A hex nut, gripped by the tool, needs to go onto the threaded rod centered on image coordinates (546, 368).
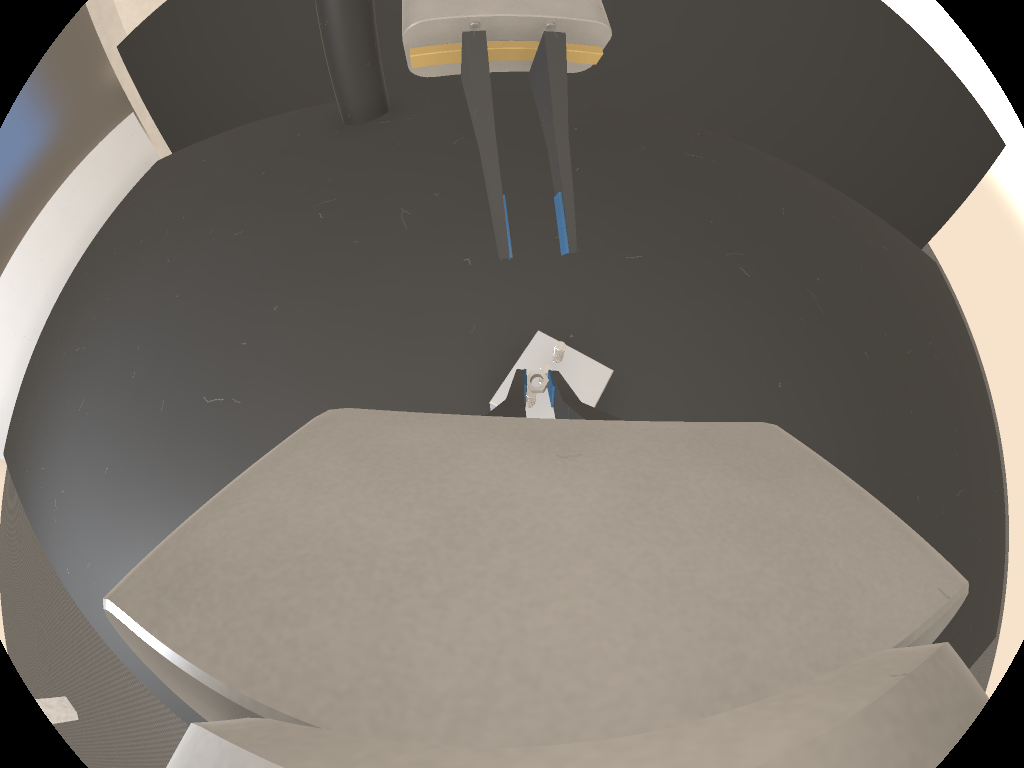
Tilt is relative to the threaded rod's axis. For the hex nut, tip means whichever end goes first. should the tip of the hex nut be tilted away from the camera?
no

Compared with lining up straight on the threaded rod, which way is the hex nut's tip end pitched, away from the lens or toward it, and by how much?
Away from the lens, 9.9°

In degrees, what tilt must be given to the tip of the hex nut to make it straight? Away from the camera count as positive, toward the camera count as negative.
-9.9°

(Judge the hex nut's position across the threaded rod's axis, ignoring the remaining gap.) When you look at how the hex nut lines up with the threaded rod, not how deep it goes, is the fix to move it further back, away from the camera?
Yes

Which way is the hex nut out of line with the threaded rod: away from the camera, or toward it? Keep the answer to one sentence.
It is out of line toward the camera.

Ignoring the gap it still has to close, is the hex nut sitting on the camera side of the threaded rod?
Yes

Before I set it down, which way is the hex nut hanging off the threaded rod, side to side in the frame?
Left

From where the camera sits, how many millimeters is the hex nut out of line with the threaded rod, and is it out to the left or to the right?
2.6 mm, to the left
